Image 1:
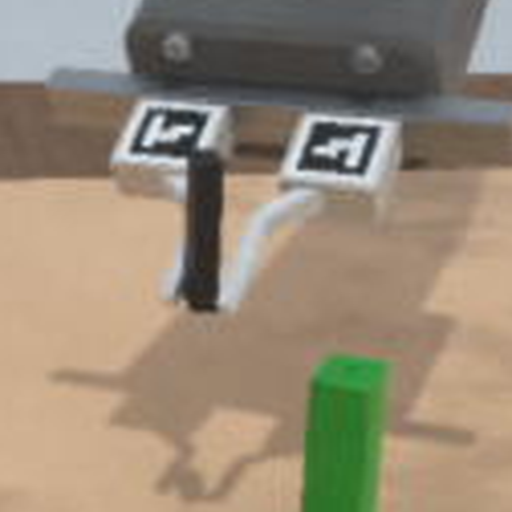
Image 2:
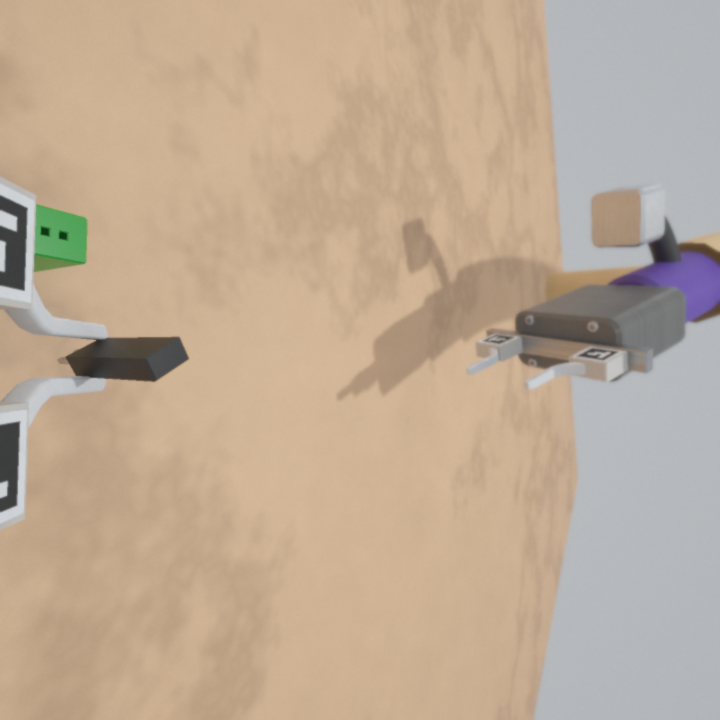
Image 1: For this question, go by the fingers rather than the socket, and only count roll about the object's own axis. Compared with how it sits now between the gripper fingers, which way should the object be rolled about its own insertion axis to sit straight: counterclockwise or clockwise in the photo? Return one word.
clockwise
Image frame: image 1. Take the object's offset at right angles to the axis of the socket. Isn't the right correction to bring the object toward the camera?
Yes
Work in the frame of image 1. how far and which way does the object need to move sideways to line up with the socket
24.9 mm right
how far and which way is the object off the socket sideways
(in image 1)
24.9 mm left
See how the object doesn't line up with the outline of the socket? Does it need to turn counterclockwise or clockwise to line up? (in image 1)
clockwise
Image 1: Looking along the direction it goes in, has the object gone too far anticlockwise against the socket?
Yes
